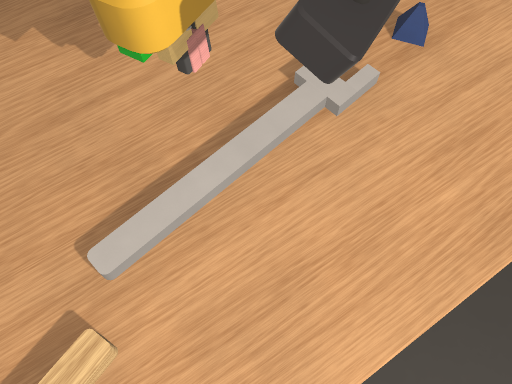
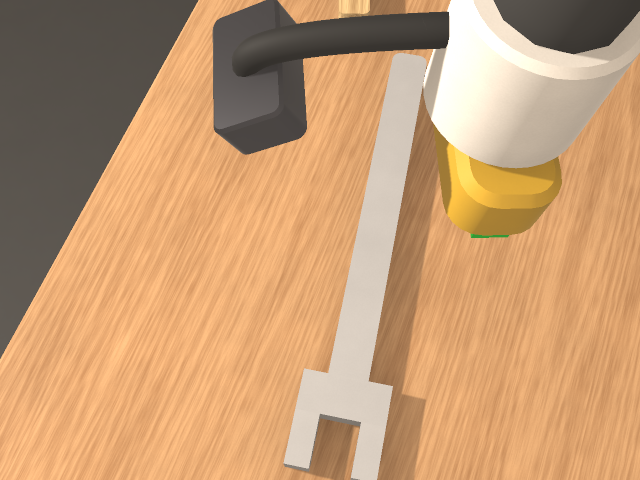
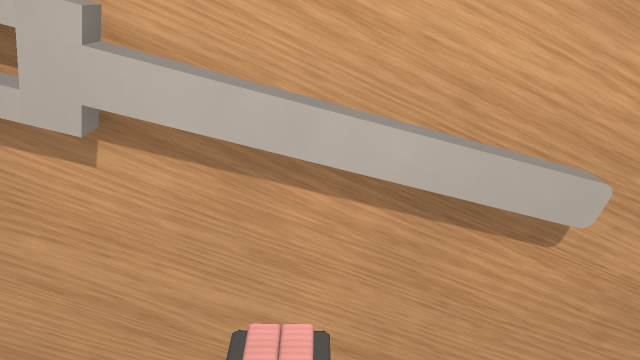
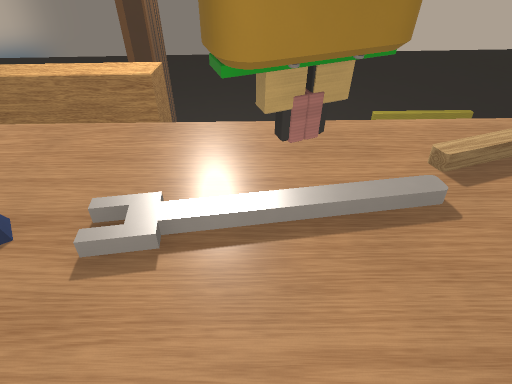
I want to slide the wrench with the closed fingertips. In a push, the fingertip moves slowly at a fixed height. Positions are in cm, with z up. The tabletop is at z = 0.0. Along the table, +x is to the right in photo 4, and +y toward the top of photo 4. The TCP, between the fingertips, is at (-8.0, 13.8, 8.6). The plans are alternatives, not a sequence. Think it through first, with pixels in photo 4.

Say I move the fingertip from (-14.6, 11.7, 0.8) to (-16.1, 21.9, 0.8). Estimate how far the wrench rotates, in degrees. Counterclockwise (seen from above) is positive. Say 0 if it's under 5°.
Center of mass: (256, 207)
Path: (195, 260) to (195, 177)
Looking along the push, its line passes 4.8 cm left of the center of mass.
Pushing on the left turns it clockwise.
Answer: -26

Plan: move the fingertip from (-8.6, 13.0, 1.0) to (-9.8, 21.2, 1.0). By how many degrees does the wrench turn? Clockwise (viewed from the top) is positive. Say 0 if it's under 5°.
Center of mass: (256, 207)
Path: (285, 242) to (265, 178)
Looking along the push, its line passes 1.3 cm right of the center of mass.
Pushing on the right turns it counterclockwise.
Answer: -22

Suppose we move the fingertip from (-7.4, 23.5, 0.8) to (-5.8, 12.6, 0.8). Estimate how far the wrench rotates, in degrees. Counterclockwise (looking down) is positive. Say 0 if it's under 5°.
Center of mass: (256, 207)
Path: (290, 166) to (327, 248)
Looking along the push, its line passes 4.0 cm left of the center of mass.
Pushing on the left turns it clockwise.
Answer: -31

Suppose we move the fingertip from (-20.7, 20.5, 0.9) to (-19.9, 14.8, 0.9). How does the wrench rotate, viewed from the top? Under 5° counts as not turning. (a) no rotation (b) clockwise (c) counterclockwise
Center of mass: (256, 207)
Path: (140, 185) to (129, 227)
Looking along the push, its line passes 9.6 cm right of the center of mass.
Pushing on the right turns it counterclockwise.
Answer: c

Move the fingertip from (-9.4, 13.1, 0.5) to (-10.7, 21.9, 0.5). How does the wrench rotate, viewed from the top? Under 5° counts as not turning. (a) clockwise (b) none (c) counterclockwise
Center of mass: (256, 207)
Path: (274, 247) to (255, 178)
Looking along the push, its line passes 0.6 cm right of the center of mass.
Pushing on the right turns it counterclockwise.
Answer: c
